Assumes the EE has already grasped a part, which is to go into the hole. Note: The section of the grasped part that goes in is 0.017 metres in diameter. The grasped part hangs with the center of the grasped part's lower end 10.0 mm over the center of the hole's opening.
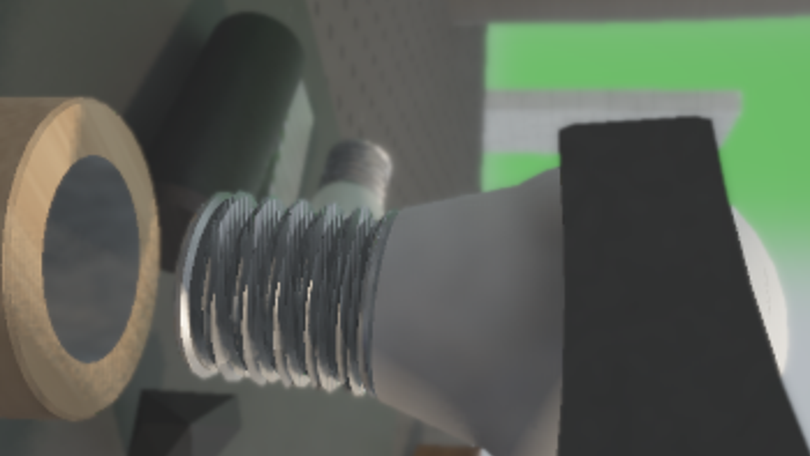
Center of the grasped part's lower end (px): (209, 282)
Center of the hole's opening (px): (95, 259)
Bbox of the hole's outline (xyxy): [41, 155, 139, 362]
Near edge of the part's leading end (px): (173, 282)
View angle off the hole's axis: 64°
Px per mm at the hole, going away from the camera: 5.3
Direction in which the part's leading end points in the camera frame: [-0.99, -0.11, 0.12]
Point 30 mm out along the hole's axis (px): (430, 266)
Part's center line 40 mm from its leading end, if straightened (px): (663, 293)
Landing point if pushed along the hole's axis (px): (101, 279)
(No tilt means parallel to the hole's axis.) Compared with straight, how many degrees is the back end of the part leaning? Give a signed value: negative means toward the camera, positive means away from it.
-2°
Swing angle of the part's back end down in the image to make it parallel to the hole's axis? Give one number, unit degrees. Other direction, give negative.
-5
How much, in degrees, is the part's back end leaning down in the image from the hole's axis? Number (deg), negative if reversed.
+5
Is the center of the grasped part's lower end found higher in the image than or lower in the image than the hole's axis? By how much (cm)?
Lower, 0.2 cm
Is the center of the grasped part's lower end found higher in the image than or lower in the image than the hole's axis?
Lower
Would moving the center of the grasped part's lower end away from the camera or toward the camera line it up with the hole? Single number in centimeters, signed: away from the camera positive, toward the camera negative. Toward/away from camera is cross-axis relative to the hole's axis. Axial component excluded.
-0.1
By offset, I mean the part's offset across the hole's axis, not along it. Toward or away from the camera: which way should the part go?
Toward the camera
